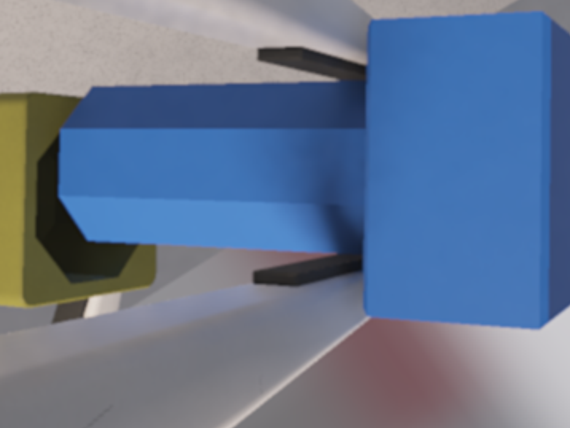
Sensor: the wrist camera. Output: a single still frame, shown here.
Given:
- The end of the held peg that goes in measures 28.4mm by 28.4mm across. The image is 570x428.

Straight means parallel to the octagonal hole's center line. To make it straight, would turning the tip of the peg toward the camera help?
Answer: No

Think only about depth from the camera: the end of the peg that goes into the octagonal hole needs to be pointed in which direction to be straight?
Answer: Away from the camera

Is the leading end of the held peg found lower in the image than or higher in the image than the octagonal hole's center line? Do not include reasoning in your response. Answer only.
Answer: higher

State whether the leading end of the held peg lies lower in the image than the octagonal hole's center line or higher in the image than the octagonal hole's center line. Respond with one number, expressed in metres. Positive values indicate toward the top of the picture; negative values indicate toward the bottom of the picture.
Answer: 0.0065
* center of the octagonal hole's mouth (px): [97, 197]
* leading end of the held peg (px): [109, 163]
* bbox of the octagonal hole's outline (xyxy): [35, 112, 150, 283]
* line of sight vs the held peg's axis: 53 degrees
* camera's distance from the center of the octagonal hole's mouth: 18.7 cm
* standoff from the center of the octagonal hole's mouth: 0.0022 m
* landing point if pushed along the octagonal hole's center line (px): [100, 163]
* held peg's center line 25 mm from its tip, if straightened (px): [220, 164]
